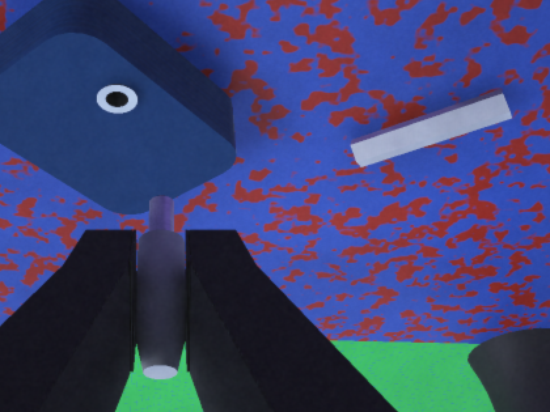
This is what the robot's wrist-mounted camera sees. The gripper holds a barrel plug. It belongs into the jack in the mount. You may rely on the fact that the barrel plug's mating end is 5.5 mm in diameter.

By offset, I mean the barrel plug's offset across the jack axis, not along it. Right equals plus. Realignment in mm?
-11.6 mm
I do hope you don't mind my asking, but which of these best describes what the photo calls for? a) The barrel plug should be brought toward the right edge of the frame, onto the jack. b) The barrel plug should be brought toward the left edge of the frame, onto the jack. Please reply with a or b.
b
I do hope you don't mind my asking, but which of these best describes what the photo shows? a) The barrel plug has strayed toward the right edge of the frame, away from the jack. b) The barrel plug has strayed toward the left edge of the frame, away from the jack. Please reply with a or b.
a
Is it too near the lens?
Yes
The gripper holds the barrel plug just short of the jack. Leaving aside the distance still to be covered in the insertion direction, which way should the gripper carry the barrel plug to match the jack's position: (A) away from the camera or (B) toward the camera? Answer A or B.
A
